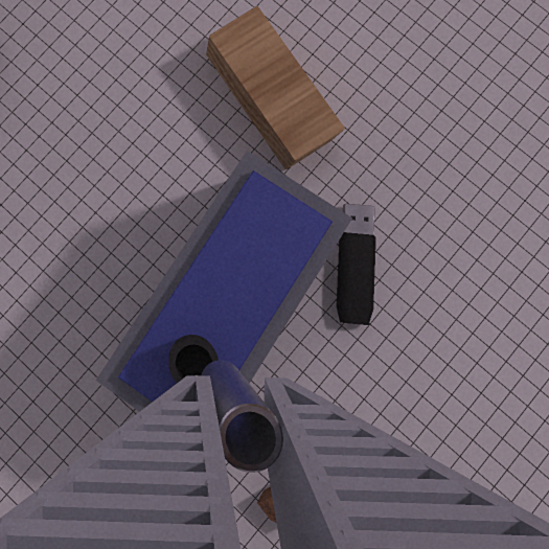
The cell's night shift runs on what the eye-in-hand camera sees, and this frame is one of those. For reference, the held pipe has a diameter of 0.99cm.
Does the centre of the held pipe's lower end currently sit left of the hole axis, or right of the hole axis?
Right
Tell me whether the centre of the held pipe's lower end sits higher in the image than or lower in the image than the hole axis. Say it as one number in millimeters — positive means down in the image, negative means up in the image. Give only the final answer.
+0.2
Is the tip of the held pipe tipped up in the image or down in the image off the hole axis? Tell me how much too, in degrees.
0°
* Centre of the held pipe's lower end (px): (221, 382)
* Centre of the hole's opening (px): (193, 363)
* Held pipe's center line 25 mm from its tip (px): (230, 399)
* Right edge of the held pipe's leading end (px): (242, 382)
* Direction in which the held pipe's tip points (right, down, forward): [0.04, 0.19, 0.98]
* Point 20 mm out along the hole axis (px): (196, 372)
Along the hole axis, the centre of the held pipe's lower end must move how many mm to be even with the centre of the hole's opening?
Hard to tell when looking along the axis: roughly 26 to 49 mm. A look from the side would settle it.
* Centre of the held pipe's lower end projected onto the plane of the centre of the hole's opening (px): (212, 364)
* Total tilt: 0°
